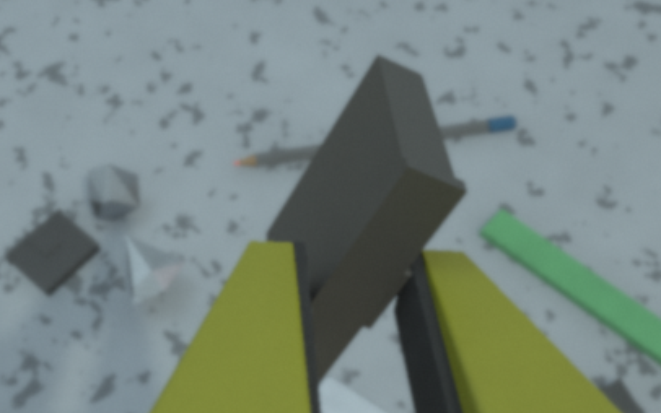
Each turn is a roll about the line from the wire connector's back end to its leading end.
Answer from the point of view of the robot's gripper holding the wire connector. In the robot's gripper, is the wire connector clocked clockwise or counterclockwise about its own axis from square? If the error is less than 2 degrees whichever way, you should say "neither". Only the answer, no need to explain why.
clockwise
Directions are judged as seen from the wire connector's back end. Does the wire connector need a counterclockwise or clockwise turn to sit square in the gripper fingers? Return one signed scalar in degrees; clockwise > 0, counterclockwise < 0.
-22
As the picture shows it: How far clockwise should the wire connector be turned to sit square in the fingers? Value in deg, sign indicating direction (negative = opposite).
-22
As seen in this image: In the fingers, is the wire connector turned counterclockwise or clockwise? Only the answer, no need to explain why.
clockwise
